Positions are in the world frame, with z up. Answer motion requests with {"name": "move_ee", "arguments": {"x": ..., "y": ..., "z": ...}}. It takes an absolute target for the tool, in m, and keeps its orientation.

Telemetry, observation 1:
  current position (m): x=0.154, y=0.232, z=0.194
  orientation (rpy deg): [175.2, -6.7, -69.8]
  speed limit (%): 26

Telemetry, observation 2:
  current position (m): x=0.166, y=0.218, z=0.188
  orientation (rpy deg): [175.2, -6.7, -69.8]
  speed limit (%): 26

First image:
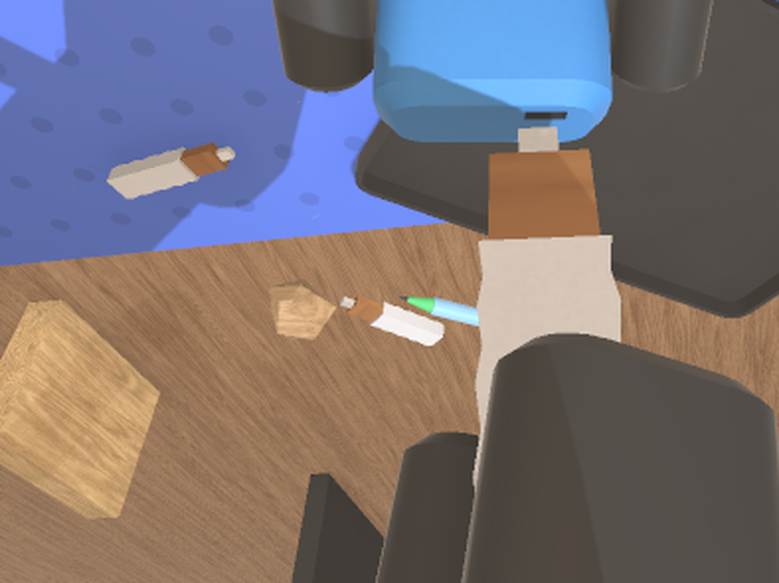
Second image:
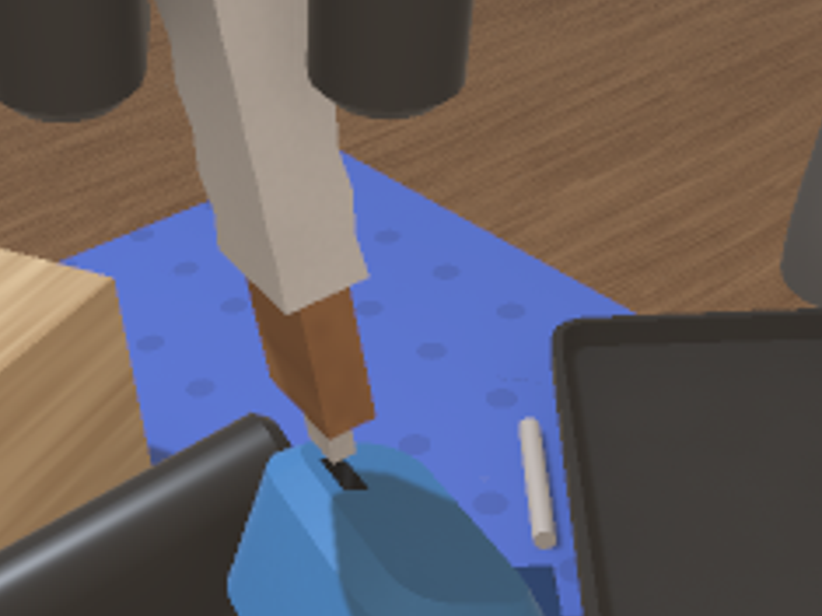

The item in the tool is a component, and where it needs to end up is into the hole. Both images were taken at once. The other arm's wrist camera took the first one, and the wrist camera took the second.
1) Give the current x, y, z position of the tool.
x=0.166, y=0.218, z=0.188
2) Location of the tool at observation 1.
x=0.154, y=0.232, z=0.194
